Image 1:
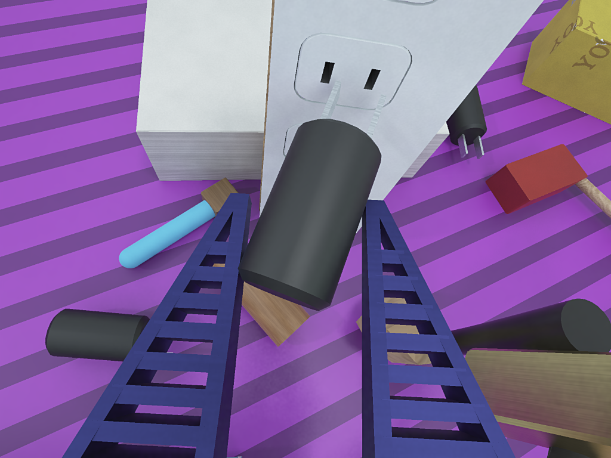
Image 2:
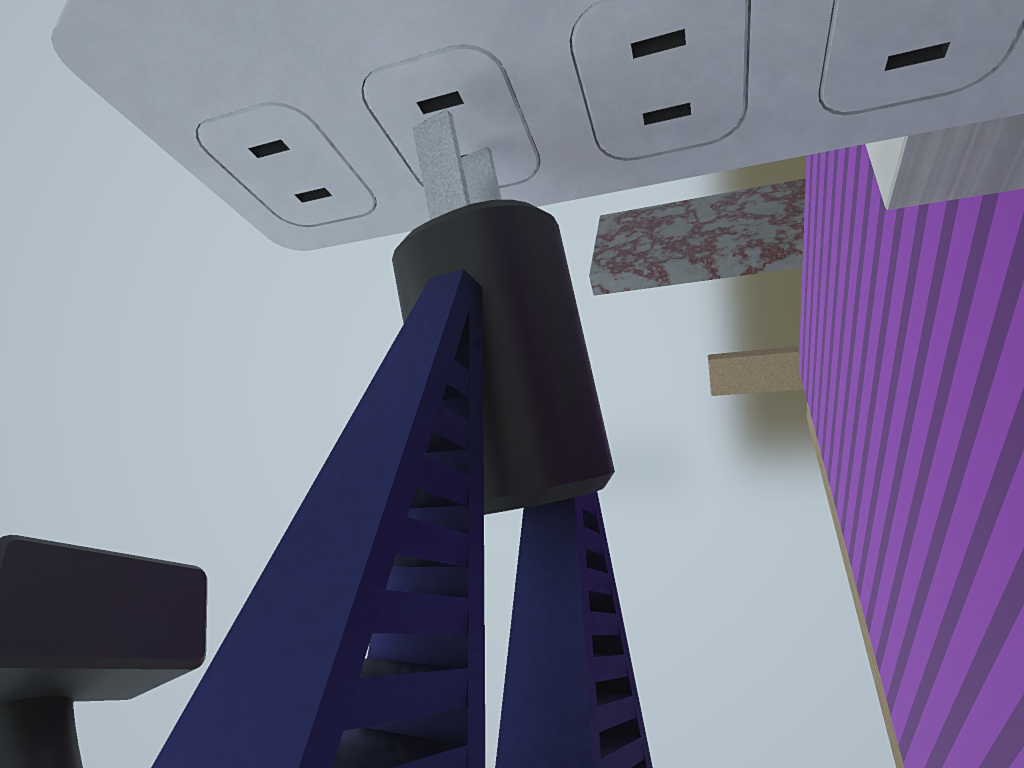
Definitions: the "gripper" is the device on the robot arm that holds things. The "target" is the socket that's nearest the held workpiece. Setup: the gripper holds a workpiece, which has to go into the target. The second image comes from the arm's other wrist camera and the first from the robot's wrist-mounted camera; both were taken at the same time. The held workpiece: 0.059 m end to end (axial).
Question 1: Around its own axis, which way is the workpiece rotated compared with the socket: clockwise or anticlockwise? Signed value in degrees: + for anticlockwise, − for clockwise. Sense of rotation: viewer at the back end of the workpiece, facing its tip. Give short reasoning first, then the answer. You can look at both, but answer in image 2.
Across its tip, its midline runs from [437, 145] to [470, 128]
Matched to the socket, that would run from [435, 144] to [471, 130]
So it's rolled about 8° anticlockwise
=> 8

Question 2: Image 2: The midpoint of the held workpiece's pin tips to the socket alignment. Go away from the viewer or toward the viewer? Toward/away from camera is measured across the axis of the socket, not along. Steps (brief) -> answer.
Image 2: tip at [453, 137], socket at [456, 132]
Image 1: tip at [359, 94], socket at [349, 76]
Let g be the gap along the axis, d the offset away from image 2's camera, and s the offset to the right in image 2
s ≈ -0.4 mm
In image 2 it looks 0.8 mm out along the axis: 0.71 g + 0.71 d = 0.8
In image 1 it looks 4.7 mm out along the axis: 0.7 g - 0.5 d + 0.51 s = 4.7
Solving: g = 4.6 mm, d = -3.4 mm
=> Away

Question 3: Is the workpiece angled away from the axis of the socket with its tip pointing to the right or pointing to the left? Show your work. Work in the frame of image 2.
Tip at [453, 137]
50 mm back along its center line: [515, 443]
If it were straight, that would be at [421, 435]
The difference has a component of 100.0 px to the right
At about 7.2 px/mm, that's 100.0 / 7.2 = 13.9 mm
Its back end leans asin(13.9 / 50) = 16° that way, so its tip points to the left
=> Left

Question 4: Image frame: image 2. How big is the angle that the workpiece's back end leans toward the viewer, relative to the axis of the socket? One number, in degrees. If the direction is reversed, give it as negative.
-11

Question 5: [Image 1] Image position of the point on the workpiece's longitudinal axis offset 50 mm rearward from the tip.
[294, 261]

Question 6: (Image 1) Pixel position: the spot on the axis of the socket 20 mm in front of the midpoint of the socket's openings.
[349, 136]

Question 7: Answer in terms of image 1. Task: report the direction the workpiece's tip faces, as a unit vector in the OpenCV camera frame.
[0.36, -0.90, 0.23]

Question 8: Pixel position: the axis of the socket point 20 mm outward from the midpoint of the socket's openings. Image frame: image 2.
[446, 230]

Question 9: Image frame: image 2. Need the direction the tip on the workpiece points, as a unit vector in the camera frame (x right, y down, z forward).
[-0.20, -0.97, 0.15]

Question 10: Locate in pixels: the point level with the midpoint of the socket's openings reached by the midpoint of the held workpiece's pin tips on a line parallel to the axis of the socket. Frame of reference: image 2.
[455, 115]

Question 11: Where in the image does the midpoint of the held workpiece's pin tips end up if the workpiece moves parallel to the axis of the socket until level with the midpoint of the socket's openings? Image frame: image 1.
[359, 81]

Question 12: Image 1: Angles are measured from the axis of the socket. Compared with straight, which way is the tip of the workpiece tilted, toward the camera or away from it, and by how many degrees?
Toward the camera, 4°
